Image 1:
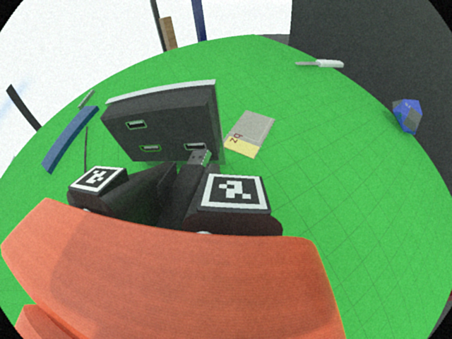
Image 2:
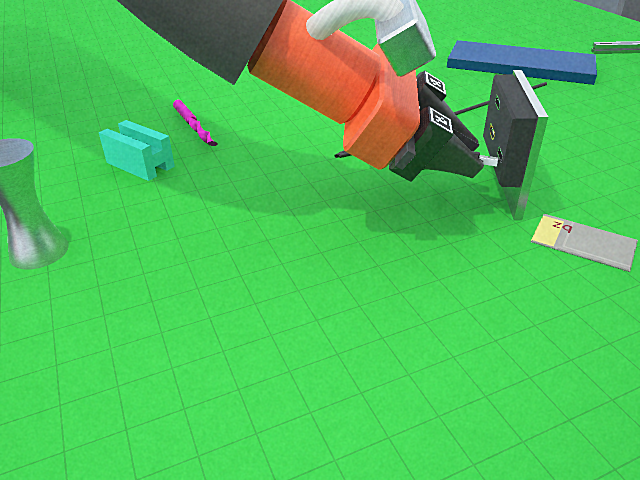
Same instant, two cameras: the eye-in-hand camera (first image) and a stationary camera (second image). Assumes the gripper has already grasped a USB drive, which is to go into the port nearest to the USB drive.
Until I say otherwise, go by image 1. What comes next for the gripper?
Swing the USB drive's tail end 13.2 degrees right and 5.0 degrees closer to the camera, pivoting on its tip. Roll it 21.1 degrees clockwise, as seen from its tail end. Shift the USB drive 5 mm left and 2 mm closer to the camera. Then slide it straight in.
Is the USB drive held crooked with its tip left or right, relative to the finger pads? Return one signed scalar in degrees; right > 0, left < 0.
13.6
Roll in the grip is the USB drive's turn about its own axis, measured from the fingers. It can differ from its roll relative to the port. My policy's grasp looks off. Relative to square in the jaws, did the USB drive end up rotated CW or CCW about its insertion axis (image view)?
CCW
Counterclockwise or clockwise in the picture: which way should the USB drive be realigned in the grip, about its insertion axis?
clockwise
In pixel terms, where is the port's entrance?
(195, 146)
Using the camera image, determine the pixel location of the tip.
(202, 152)
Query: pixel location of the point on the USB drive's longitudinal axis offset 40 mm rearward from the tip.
(175, 212)
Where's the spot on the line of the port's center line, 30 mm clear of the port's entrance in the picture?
(186, 191)
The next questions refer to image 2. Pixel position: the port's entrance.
(500, 154)
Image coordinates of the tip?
(497, 162)
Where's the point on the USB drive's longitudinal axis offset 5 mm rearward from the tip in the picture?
(489, 160)
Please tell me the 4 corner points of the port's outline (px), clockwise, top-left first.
(499, 146), (502, 155), (501, 162), (497, 153)
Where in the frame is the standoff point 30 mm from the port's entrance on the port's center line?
(453, 153)
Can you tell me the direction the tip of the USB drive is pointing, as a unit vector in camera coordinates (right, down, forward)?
[0.95, 0.18, -0.26]
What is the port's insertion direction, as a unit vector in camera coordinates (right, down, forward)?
[1.00, 0.04, -0.06]
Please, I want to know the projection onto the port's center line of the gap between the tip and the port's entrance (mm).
2 mm
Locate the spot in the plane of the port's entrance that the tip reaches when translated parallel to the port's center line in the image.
(500, 162)
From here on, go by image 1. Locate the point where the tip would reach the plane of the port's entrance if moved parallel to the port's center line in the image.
(202, 149)
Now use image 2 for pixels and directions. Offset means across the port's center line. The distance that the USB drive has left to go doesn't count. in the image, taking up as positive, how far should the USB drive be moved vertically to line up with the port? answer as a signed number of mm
+5 mm
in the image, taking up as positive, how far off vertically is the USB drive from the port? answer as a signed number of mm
-5 mm
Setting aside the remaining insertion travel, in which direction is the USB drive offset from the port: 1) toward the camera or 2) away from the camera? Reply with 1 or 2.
1
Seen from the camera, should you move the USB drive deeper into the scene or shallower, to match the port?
Deeper
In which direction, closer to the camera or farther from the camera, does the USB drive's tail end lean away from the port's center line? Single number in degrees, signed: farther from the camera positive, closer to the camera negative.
12.7
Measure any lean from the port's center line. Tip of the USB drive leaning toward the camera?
Yes
